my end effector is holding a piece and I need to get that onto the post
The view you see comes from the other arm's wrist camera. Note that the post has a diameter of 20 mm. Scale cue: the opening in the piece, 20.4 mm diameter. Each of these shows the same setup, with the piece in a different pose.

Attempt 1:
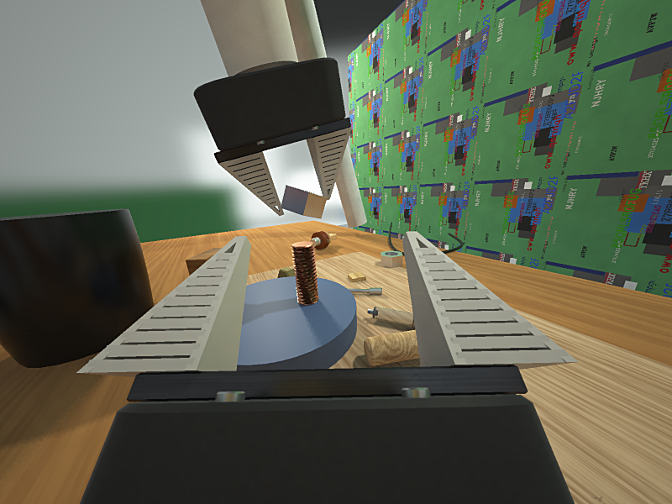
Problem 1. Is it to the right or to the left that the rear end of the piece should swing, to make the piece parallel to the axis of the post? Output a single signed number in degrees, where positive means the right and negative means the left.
-20.2
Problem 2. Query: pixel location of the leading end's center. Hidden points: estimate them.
[300, 211]

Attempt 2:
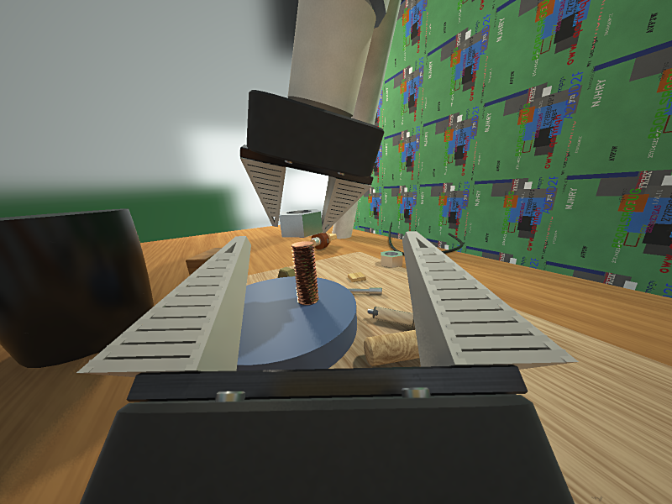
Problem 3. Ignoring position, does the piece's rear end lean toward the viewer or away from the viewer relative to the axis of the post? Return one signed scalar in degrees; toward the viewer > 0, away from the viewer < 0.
1.8
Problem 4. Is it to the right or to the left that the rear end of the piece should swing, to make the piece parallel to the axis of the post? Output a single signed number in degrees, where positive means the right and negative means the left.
0.4
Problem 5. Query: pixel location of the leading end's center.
[301, 232]

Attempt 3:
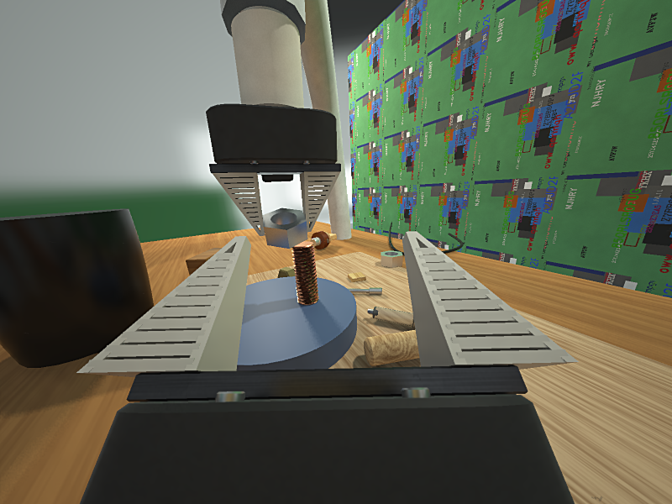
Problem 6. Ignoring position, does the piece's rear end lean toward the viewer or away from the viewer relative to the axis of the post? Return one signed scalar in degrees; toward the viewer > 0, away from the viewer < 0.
21.6
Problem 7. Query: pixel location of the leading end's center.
[286, 236]

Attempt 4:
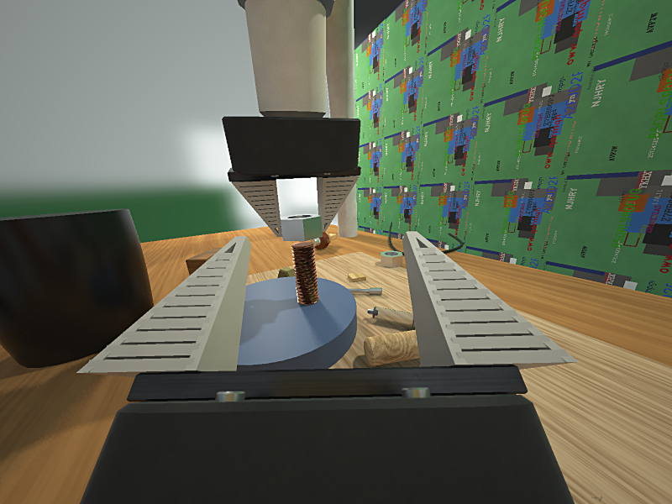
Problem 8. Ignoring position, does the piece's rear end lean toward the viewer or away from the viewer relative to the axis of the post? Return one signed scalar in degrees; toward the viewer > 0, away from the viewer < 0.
0.0
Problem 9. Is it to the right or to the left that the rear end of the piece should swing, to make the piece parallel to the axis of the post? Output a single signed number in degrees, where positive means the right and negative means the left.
0.0
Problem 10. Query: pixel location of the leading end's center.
[301, 236]

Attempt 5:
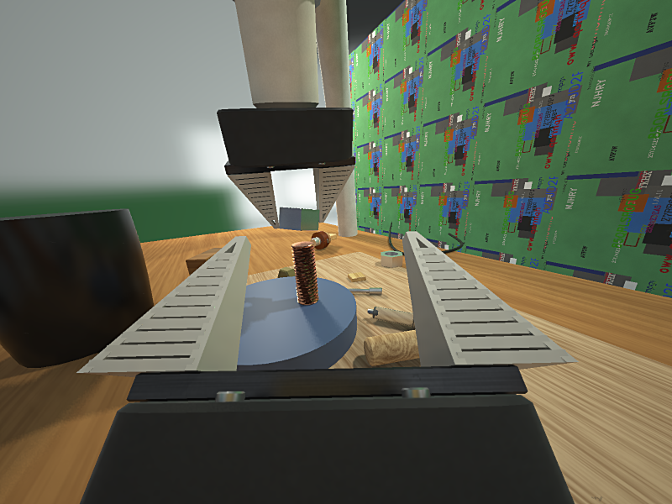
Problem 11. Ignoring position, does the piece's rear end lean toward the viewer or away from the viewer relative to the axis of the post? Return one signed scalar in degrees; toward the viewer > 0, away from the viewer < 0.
-3.6
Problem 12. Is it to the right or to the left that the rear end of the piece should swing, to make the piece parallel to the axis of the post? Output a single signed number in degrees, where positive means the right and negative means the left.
-8.1
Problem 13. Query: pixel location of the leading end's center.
[298, 228]

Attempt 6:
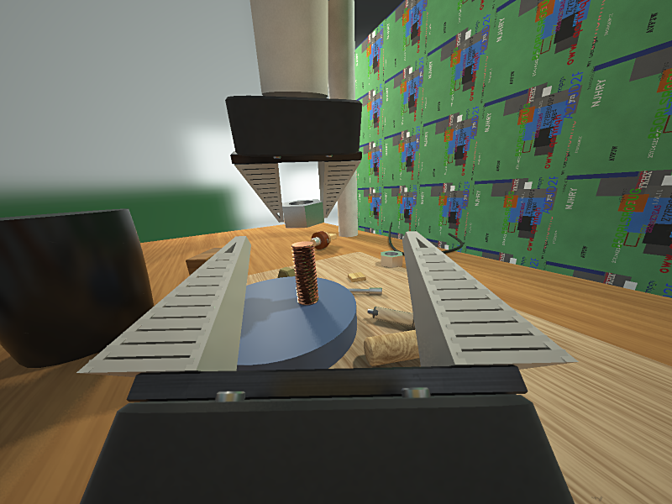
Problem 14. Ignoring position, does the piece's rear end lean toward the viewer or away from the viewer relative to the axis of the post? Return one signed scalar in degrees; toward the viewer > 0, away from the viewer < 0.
5.6
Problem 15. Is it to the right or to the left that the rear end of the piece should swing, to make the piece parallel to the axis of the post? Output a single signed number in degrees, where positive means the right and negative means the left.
1.8
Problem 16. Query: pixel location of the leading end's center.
[303, 222]

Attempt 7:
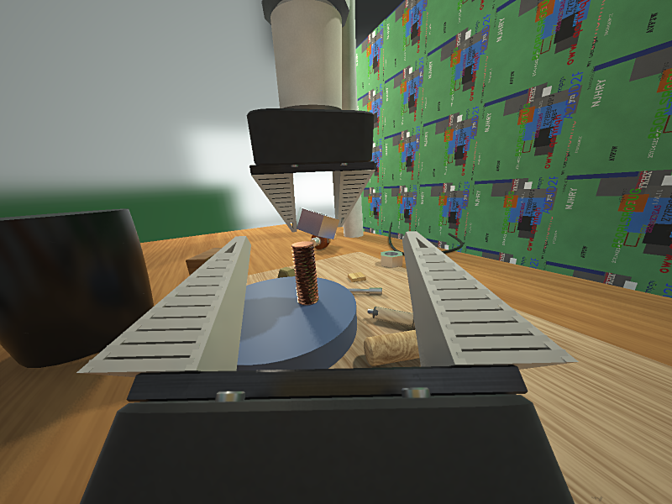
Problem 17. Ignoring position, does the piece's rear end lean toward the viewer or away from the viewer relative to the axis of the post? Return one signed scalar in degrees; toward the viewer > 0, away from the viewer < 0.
-2.9
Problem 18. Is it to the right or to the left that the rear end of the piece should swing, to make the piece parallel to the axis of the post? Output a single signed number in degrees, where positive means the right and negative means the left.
-21.5
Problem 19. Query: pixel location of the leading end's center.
[313, 232]

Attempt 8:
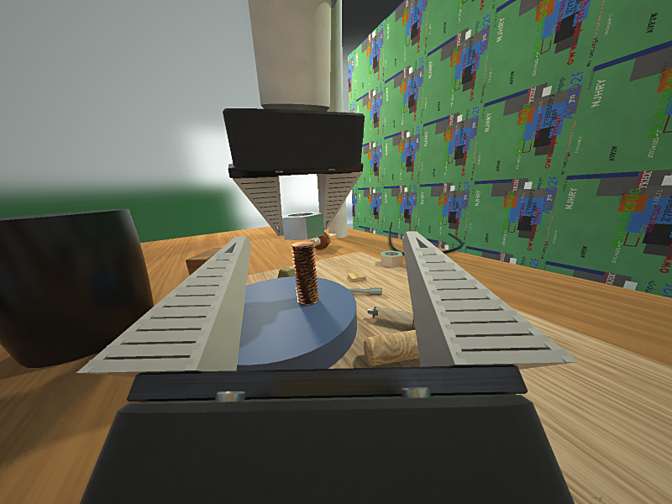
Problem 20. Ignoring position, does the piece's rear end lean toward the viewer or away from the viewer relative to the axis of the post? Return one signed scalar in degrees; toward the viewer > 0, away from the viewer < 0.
0.1
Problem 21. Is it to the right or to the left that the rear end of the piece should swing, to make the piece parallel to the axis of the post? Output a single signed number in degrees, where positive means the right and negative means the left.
0.4
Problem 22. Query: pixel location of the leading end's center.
[302, 235]
